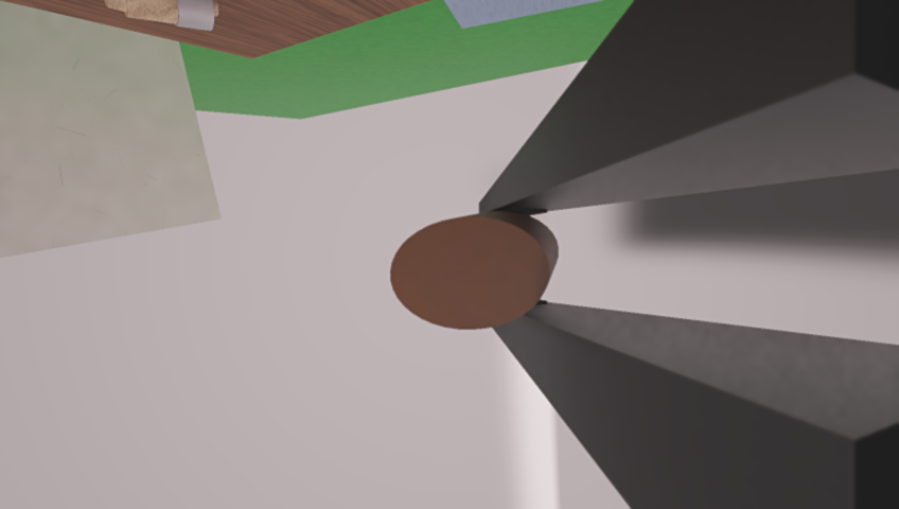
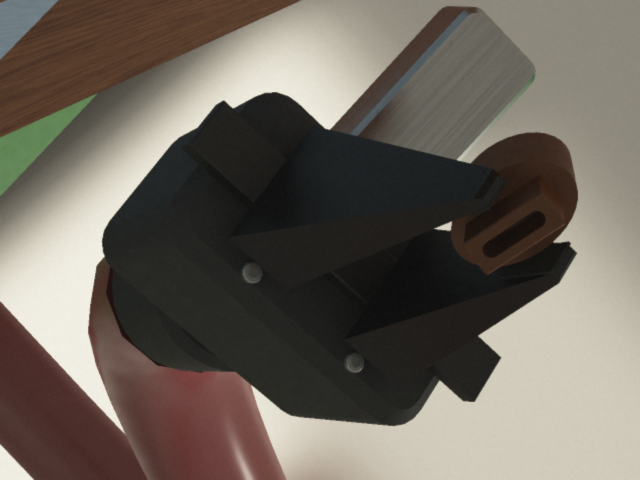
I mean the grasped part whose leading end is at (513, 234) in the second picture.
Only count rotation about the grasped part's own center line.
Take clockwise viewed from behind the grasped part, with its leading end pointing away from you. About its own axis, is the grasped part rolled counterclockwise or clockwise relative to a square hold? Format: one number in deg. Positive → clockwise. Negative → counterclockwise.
-6

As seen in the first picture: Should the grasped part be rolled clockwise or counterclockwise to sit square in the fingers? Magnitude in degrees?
6 degrees clockwise

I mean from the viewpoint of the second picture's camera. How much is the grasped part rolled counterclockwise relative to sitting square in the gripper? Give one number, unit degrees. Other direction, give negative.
-6

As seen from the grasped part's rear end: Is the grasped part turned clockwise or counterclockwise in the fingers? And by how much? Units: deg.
6 degrees counterclockwise
